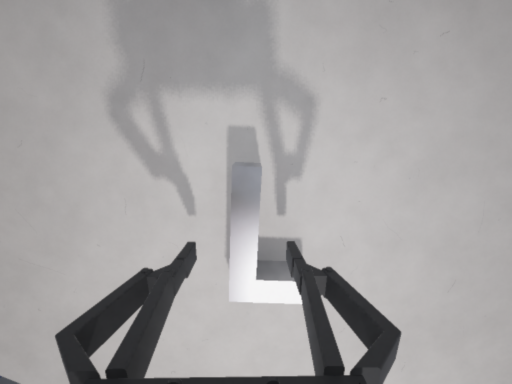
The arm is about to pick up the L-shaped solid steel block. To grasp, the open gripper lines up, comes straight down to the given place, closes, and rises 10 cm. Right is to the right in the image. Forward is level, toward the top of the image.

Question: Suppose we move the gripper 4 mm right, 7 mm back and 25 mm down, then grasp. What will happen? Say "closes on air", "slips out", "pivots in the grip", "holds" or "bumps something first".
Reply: holds
